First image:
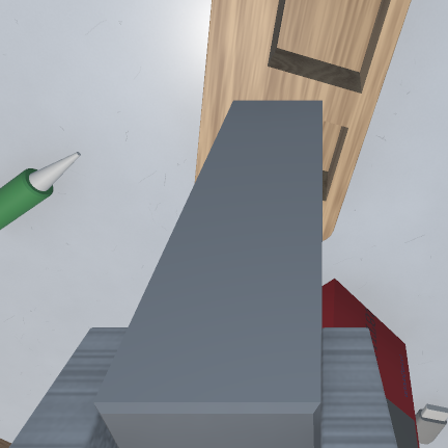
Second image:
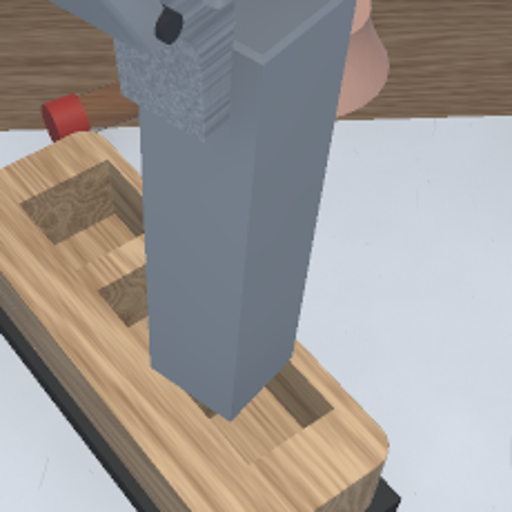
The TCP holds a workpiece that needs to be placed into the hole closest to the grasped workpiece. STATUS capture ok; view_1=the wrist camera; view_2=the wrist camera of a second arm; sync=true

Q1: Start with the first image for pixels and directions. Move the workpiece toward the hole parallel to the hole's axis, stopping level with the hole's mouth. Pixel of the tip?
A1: (284, 127)

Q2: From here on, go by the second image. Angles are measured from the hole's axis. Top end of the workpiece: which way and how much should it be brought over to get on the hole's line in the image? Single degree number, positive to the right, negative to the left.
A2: -2°

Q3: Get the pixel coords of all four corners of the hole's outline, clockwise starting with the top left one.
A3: (183, 389), (267, 337), (334, 408), (248, 465)

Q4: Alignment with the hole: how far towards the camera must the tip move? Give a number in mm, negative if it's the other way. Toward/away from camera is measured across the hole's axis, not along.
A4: 3.1

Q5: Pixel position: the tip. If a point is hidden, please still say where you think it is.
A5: (221, 364)

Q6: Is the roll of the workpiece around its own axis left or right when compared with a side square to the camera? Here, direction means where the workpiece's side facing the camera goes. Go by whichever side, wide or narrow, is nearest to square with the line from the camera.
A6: Left

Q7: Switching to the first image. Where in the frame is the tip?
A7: (280, 141)

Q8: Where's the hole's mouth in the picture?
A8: (296, 156)

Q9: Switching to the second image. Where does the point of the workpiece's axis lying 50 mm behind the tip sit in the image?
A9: (230, 239)

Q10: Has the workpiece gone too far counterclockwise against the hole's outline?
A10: Yes

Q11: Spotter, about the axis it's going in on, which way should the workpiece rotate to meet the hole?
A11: Clockwise

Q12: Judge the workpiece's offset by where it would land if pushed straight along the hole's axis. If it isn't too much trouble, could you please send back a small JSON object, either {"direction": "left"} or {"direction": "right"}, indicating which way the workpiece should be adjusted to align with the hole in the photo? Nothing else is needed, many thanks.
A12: {"direction": "right"}

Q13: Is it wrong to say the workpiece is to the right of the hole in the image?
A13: Yes

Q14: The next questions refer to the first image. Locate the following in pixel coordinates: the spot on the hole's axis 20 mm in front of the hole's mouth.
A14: (291, 180)

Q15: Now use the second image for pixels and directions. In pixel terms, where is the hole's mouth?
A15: (258, 398)

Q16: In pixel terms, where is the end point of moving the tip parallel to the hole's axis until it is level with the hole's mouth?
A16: (221, 388)

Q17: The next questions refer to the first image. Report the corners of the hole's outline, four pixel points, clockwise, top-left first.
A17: (263, 103), (348, 127), (325, 201), (249, 181)

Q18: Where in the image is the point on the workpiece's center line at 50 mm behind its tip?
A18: (266, 222)

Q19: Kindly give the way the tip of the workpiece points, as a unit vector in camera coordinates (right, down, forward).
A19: [0.00, -0.63, 0.78]

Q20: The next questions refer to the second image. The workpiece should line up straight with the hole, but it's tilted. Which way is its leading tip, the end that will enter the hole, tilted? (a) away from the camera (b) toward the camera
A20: b

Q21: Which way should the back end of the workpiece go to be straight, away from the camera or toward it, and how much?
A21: Toward the camera, 2 degrees.

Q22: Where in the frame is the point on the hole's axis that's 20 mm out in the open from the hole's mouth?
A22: (261, 359)
